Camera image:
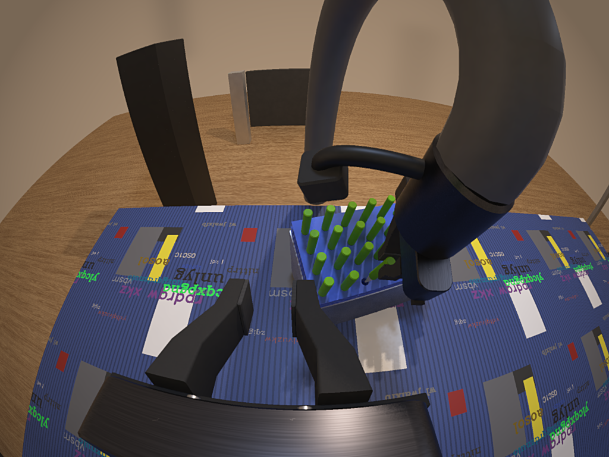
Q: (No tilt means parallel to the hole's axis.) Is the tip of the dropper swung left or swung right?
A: It's swung left.
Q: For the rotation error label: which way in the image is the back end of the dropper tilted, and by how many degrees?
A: Right, 4°
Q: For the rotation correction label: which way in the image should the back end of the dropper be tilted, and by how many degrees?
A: Left, 4°
